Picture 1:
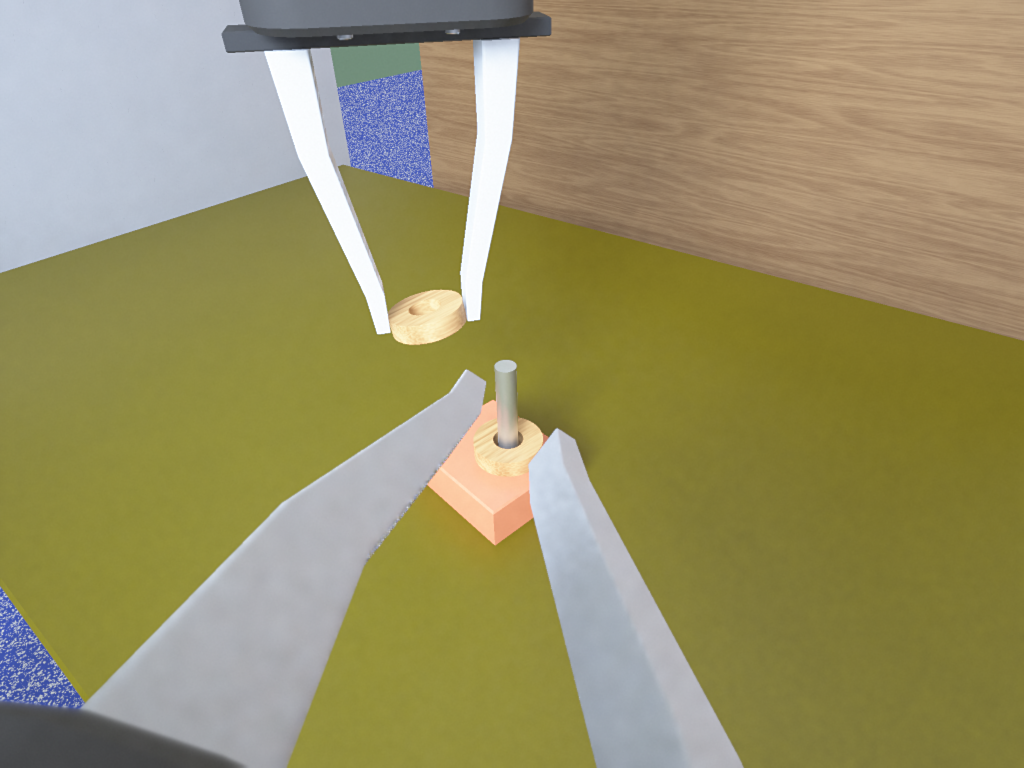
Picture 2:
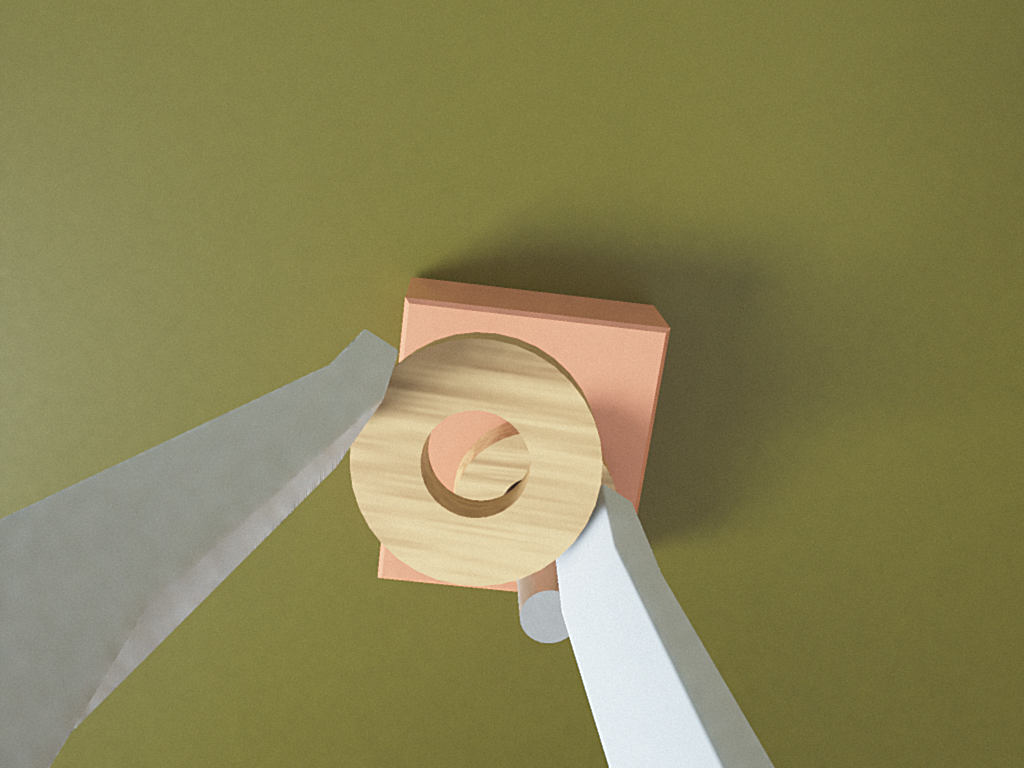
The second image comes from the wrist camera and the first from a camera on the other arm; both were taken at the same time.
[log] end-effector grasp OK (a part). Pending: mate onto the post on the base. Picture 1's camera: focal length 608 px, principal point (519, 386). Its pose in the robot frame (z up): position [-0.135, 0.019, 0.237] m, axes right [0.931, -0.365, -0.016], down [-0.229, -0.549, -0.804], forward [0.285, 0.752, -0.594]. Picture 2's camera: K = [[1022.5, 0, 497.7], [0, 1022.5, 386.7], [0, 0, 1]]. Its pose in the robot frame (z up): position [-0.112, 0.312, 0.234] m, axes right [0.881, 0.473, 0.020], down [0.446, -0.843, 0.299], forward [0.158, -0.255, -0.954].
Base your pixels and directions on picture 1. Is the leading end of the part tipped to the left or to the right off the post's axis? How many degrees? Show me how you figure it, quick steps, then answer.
Leading end at (430, 325)
10 mm back along its center line: (424, 306)
If it were straight, that would be at (427, 306)
The difference has a component of 3.4 px to the left
At about 2.2 px/mm, that's 3.4 / 2.2 = 1.5 mm
Its tail end leans asin(1.5 / 10) = 9° that way, so its leading end points to the right
Answer: right, 9°

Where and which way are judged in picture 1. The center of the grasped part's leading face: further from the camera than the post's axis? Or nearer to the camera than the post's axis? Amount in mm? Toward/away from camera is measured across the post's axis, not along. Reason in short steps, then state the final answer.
Picture 1: leading end at (430, 325), post at (505, 366)
Picture 2: leading end at (479, 450), post at (549, 616)
Let g be the gap along the axis, d the offset away from picture 1's camera, and s the offset to the right in picture 1
s ≈ -33.4 mm
In picture 1 it looks 20.3 mm out along the axis: 0.82 g + 0.56 d + 0.04 s = 20.3
In picture 2 it looks -25.2 mm out along the axis: 0.51 g - 0.55 d + 0.67 s = -25.2
Solving: g = 14.0 mm, d = 18.1 mm
Answer: further, 18.1 mm

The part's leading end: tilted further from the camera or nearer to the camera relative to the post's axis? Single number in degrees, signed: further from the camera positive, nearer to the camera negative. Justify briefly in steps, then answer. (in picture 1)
Leading end at (430, 325)
10 mm back along its center line: (424, 306)
If it were straight, that would be at (427, 306)
The difference has a component of 0.7 px further from the camera
At about 1.05 px/mm, that's 0.7 / 1.05 = 0.7 mm
Its tail end leans asin(0.7 / 10) = 4° that way, so its leading end points nearer to the camera
Answer: -4

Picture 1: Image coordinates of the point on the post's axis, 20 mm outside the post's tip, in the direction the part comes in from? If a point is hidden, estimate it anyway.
(504, 328)

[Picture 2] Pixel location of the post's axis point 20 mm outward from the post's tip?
(558, 683)

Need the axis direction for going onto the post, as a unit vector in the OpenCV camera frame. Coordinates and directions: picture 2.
[-0.02, -0.30, 0.95]

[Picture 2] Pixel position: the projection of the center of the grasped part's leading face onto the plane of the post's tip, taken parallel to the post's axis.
(479, 419)

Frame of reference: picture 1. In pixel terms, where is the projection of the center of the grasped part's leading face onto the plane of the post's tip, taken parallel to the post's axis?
(433, 350)

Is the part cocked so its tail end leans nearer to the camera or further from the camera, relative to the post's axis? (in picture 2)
nearer

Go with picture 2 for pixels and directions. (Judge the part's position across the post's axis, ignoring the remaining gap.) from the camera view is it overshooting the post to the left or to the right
to the left

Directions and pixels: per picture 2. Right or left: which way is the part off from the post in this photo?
It's off to the left.
